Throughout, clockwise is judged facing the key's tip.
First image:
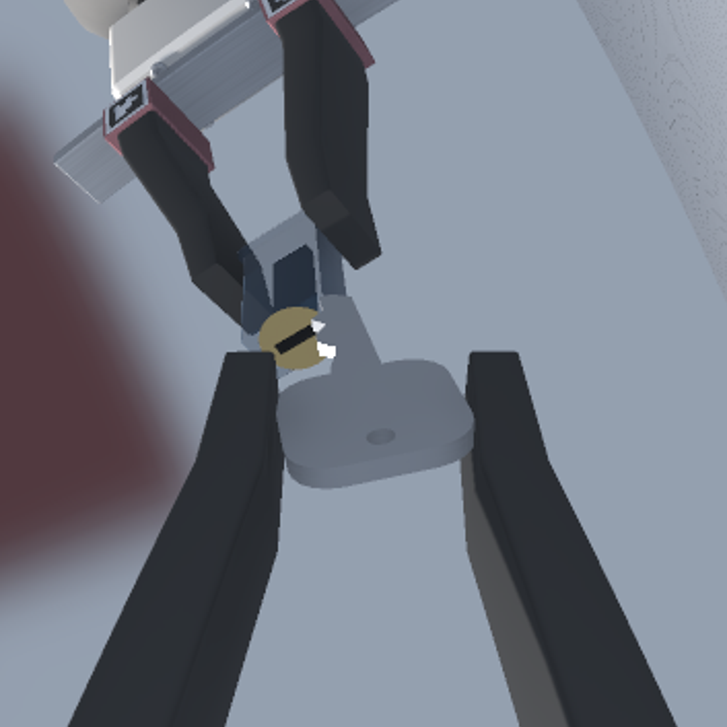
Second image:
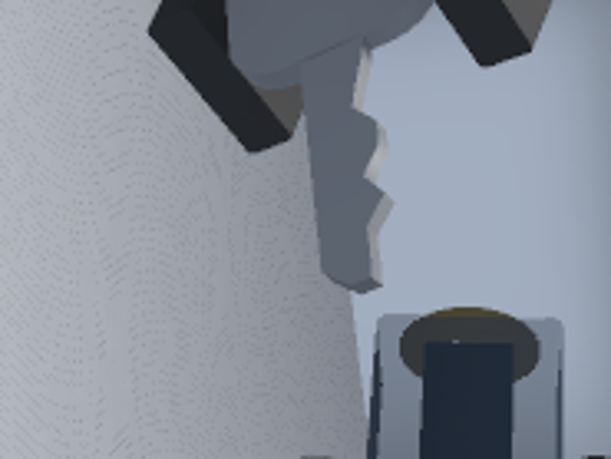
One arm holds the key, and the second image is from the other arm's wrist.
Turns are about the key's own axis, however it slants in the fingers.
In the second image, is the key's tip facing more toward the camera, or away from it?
Toward

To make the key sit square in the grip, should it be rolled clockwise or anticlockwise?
Anticlockwise
